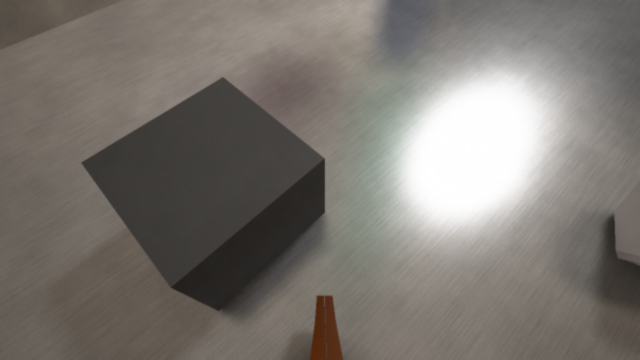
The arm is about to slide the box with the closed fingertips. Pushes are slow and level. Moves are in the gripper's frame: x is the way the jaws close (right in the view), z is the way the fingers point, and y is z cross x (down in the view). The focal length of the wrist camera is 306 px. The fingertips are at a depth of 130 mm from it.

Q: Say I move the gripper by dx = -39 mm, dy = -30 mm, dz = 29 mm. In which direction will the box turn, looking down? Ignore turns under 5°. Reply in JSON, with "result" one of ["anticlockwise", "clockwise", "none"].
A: {"result": "none"}
